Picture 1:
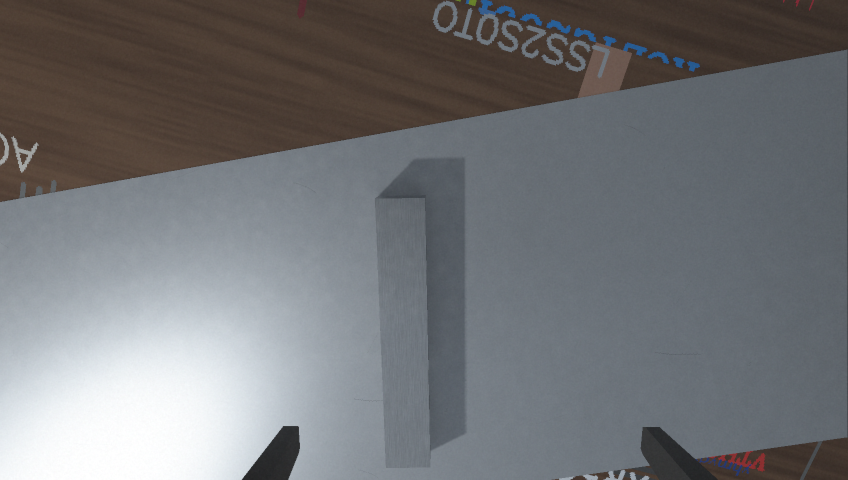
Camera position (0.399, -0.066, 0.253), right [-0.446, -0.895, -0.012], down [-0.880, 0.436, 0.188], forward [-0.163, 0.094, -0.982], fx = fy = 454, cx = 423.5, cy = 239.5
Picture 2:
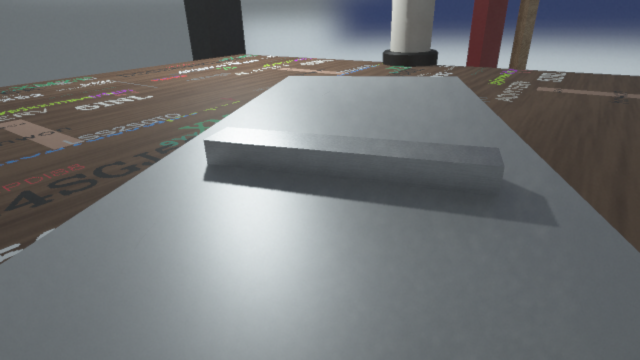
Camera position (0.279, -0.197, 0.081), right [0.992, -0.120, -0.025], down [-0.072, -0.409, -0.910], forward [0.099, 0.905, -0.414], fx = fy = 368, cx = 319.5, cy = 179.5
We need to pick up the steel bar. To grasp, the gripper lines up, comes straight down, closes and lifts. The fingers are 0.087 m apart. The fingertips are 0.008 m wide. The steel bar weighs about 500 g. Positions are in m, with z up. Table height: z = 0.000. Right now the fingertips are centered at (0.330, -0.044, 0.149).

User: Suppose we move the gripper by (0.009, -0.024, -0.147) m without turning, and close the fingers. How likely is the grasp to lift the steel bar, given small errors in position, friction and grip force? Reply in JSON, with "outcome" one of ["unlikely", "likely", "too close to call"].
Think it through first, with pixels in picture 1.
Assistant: Open fingertips: (401, 248) and (555, 247)
Their height above the table: 0.002 m
Way in: a finger hits the steel bar at (395, 258).
Answer: {"outcome": "unlikely"}

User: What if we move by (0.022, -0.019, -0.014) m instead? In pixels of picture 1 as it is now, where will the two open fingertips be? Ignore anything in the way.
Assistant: (334, 313) and (653, 312)
